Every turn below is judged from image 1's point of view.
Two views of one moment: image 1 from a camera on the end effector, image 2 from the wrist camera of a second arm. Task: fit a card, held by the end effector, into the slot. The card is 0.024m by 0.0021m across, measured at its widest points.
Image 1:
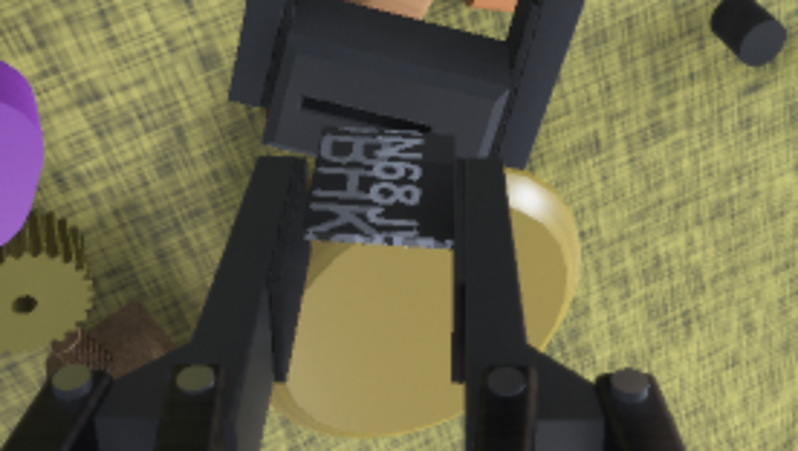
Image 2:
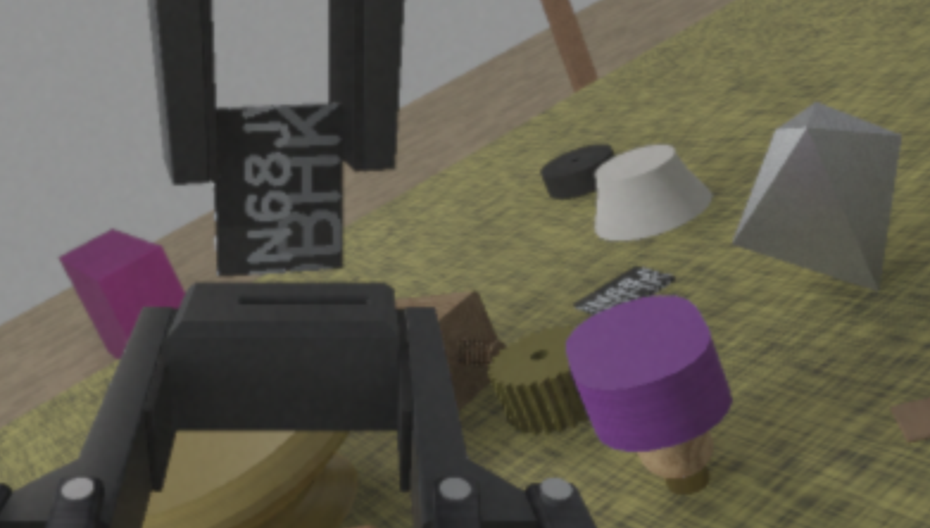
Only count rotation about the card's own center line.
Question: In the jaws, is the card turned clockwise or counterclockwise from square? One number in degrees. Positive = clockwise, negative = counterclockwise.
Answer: +4

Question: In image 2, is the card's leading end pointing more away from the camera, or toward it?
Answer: away
